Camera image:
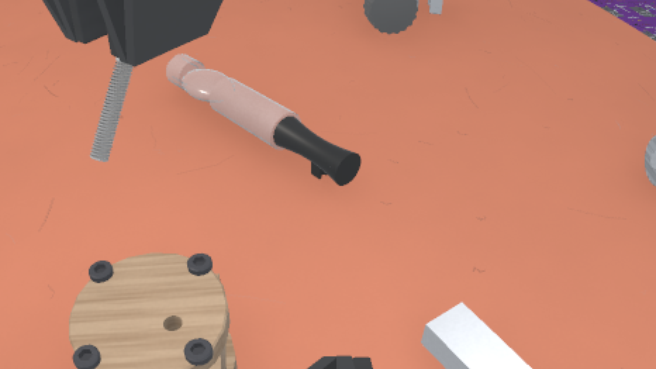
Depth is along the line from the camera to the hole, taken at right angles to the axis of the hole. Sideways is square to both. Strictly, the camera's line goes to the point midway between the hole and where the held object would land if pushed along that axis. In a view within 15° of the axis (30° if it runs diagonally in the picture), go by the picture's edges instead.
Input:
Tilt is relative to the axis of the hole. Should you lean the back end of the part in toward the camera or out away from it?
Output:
toward
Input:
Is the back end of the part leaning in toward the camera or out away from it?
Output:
away
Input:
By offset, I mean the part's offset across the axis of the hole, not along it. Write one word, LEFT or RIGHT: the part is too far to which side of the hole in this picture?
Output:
LEFT
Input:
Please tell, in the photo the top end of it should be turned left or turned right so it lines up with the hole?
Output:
left
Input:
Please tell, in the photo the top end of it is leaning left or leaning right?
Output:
right
